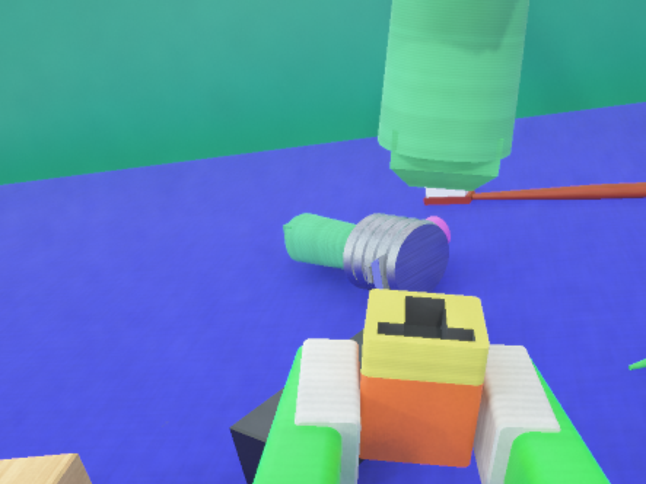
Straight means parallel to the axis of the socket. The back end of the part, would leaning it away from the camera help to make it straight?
Yes
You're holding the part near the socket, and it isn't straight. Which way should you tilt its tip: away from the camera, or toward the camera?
toward
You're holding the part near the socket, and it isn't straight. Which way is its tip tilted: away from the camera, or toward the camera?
away
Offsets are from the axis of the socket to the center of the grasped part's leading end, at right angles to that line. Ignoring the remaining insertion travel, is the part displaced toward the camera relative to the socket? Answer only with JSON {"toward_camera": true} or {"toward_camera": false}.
{"toward_camera": false}
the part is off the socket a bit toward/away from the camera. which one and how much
away, 3.3 mm
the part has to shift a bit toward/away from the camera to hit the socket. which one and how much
toward, 3.3 mm
